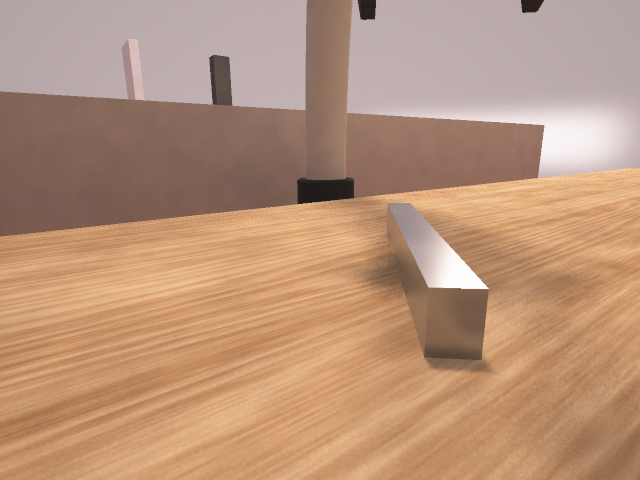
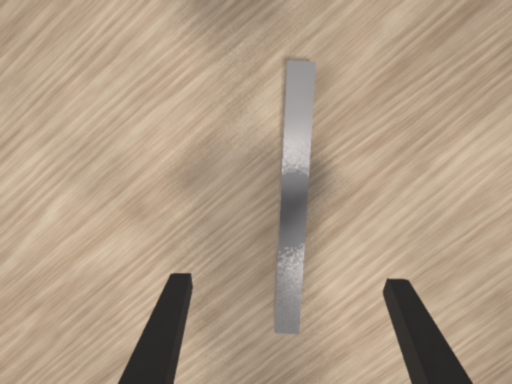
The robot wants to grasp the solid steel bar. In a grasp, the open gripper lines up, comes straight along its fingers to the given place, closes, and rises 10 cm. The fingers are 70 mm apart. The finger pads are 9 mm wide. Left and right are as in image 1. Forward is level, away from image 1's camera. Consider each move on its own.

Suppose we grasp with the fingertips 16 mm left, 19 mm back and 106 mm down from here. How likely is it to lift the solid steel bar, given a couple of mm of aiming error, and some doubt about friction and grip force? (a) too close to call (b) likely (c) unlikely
a

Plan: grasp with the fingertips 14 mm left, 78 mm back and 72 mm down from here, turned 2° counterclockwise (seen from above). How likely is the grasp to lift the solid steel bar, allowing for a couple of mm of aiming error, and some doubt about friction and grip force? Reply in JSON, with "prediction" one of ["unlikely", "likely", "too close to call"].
{"prediction": "unlikely"}
